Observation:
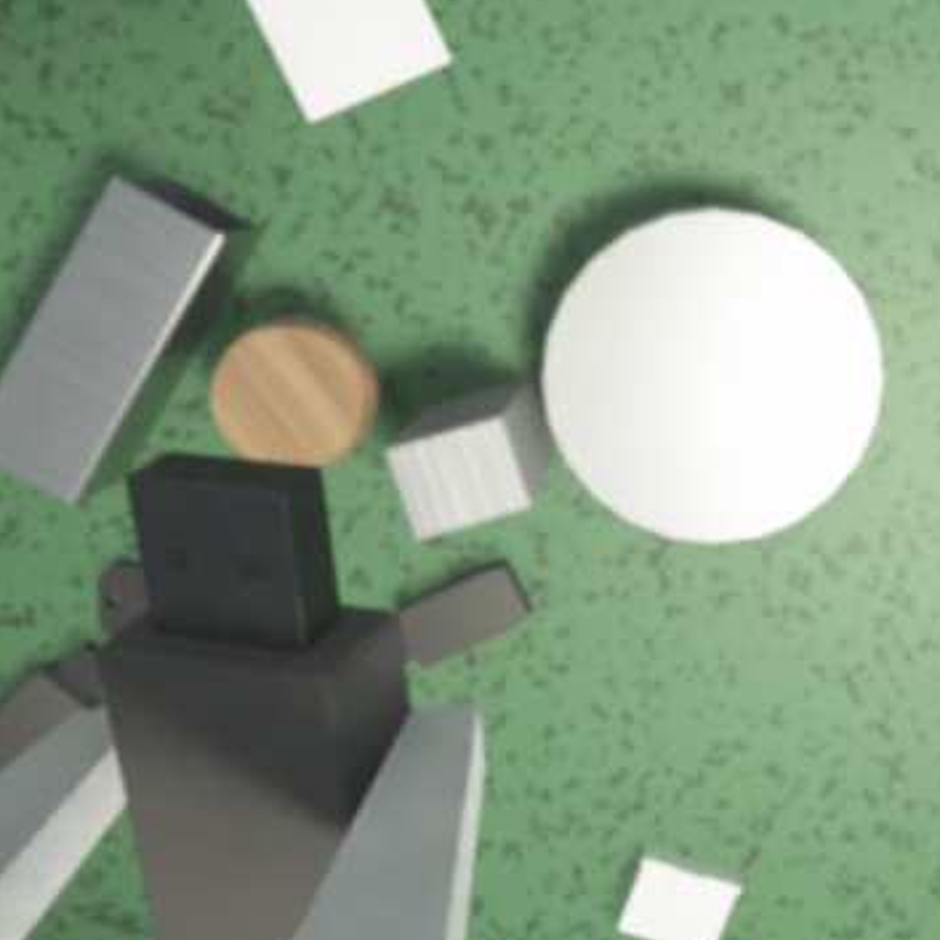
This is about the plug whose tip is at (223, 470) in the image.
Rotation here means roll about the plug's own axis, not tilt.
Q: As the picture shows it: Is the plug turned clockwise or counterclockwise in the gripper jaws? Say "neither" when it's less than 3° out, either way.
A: clockwise
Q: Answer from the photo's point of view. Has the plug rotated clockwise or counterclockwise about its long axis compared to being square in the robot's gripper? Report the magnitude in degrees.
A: 13.4° clockwise
